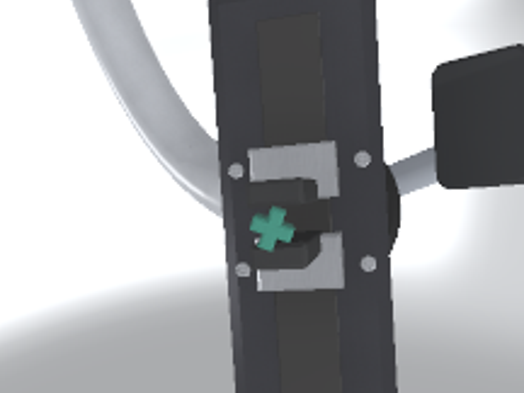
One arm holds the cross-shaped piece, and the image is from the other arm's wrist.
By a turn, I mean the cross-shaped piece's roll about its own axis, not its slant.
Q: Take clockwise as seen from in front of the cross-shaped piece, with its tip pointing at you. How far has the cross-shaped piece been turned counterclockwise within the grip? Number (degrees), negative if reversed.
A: -23
